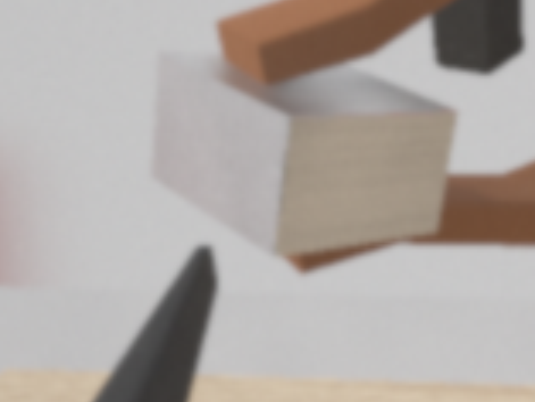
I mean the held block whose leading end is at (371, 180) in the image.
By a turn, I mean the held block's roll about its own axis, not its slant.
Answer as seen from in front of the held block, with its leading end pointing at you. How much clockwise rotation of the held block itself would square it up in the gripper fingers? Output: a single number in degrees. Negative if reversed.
-18
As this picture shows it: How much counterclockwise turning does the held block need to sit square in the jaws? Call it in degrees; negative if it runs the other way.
18
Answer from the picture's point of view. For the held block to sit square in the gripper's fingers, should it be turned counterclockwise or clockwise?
counterclockwise
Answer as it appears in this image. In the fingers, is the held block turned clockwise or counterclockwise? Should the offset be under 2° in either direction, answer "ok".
clockwise
